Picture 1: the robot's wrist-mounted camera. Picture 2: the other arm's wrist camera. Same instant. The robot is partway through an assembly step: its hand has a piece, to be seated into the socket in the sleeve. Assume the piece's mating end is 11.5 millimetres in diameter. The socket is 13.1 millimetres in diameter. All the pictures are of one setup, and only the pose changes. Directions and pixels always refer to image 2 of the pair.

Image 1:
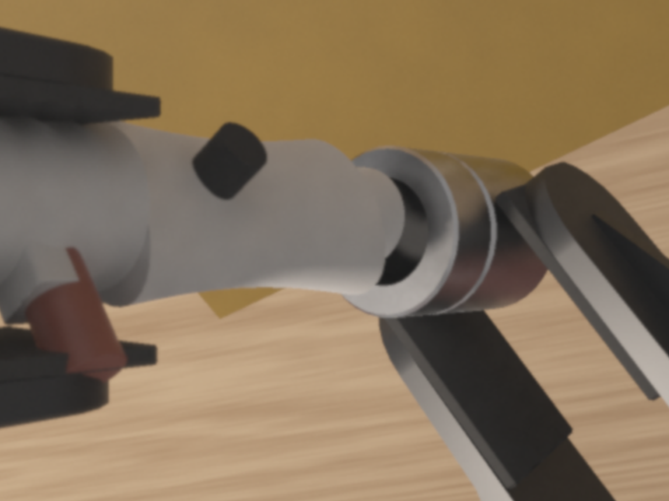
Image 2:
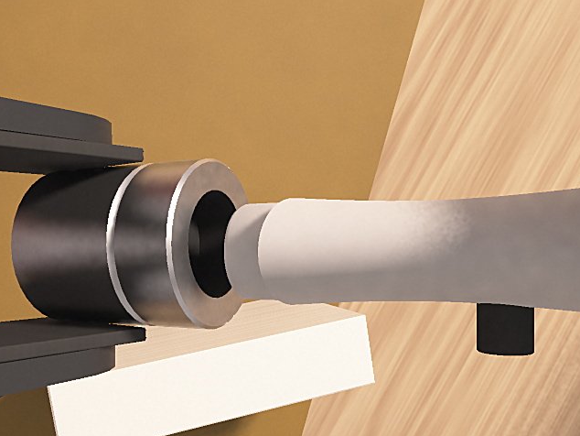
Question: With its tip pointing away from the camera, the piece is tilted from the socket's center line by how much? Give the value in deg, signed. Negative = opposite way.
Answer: 0

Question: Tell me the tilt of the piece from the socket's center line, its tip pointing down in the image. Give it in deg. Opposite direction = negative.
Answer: 0

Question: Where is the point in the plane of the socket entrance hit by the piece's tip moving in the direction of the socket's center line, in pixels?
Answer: [223, 251]

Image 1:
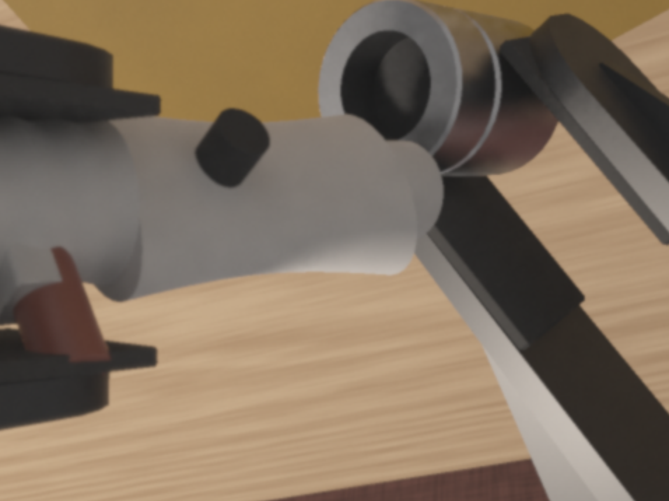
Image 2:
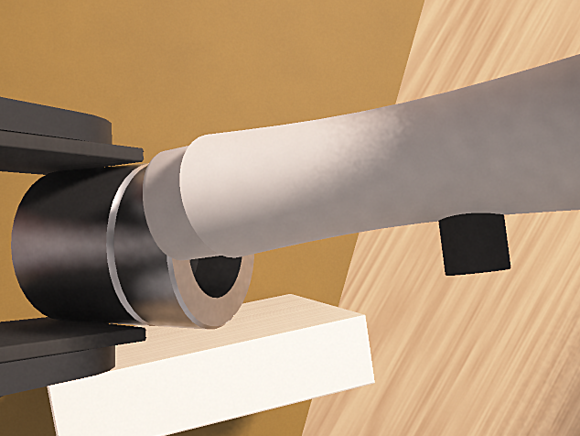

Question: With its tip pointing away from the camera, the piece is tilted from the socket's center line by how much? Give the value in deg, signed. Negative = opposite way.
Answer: -5

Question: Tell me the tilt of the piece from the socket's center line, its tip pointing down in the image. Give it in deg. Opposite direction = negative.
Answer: 7

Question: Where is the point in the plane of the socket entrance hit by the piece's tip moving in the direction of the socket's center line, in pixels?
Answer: [158, 207]

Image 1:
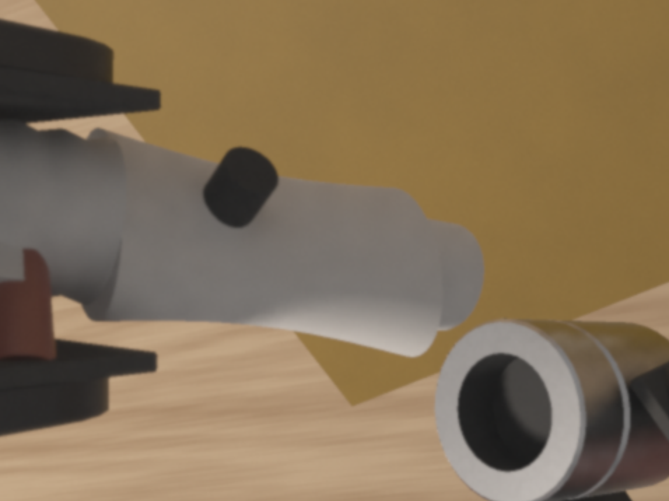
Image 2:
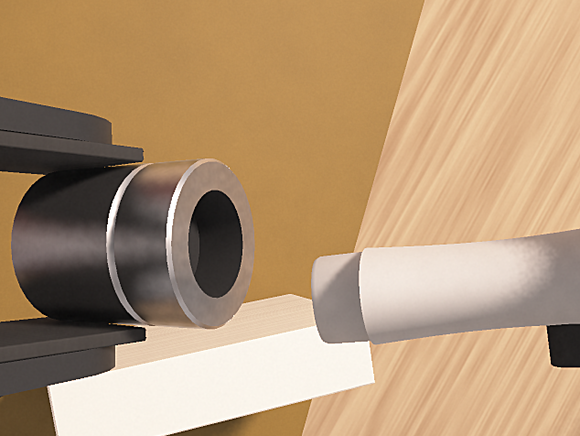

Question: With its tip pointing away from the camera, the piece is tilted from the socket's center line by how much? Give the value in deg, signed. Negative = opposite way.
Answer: -10

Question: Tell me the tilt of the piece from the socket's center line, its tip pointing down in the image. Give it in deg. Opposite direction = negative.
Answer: 7

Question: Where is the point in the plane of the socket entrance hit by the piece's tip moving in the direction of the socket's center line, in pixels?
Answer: [263, 298]
